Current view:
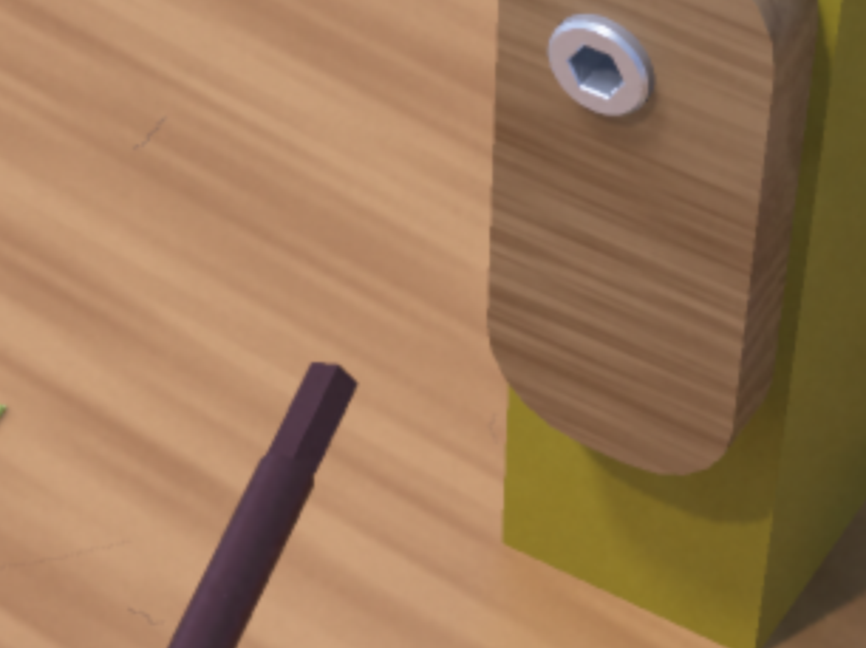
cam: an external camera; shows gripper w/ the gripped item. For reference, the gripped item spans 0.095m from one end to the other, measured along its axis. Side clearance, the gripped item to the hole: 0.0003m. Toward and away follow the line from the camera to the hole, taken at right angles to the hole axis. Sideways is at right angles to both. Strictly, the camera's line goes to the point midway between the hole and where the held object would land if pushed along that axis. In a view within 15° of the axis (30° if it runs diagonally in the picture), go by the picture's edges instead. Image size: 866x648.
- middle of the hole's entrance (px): (595, 71)
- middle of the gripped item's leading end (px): (332, 378)
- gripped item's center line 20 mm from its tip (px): (237, 575)
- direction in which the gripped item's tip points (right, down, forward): [0.36, -0.75, 0.55]
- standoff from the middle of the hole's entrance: 40.4 mm
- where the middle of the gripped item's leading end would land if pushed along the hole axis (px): (594, 69)
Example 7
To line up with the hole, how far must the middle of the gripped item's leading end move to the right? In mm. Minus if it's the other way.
0.2
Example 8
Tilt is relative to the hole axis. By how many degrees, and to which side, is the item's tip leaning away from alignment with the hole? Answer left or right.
11 degrees, left
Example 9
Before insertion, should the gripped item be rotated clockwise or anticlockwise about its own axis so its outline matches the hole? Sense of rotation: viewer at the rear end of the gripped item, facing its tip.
clockwise
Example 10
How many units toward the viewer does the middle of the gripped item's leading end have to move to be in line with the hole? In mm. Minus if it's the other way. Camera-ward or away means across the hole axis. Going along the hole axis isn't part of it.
-0.2
